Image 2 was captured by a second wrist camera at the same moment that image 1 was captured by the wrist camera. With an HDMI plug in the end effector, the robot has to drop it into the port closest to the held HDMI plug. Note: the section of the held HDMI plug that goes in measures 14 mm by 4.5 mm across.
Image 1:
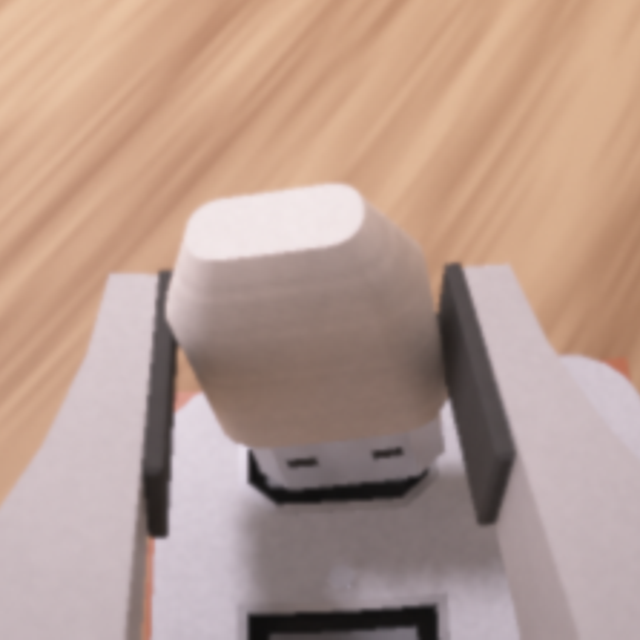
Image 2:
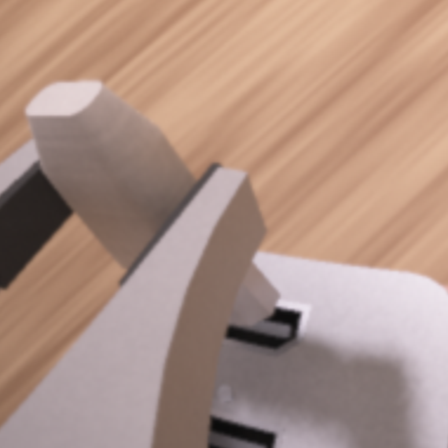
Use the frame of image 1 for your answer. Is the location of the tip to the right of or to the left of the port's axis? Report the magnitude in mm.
Right, 1.2 mm
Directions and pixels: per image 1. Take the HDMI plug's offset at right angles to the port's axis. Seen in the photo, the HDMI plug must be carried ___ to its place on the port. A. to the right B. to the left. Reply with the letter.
B
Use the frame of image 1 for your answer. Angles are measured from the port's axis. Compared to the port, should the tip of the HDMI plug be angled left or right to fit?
Left.
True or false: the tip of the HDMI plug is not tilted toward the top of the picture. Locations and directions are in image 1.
True
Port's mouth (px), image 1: (338, 473)
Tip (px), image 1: (353, 459)
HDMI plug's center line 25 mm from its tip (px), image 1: (286, 260)
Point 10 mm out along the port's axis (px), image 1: (338, 447)
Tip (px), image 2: (226, 306)
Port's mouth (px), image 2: (244, 321)
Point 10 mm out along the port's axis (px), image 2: (193, 288)
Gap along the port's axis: 5.4 mm
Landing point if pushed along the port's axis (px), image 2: (252, 323)
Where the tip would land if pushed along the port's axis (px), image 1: (352, 473)
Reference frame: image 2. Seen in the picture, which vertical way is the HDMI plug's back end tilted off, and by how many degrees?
Up, 14°
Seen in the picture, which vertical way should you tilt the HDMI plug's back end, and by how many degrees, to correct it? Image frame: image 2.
Down, 14°
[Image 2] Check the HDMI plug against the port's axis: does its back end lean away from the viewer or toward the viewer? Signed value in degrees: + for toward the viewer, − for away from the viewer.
-14
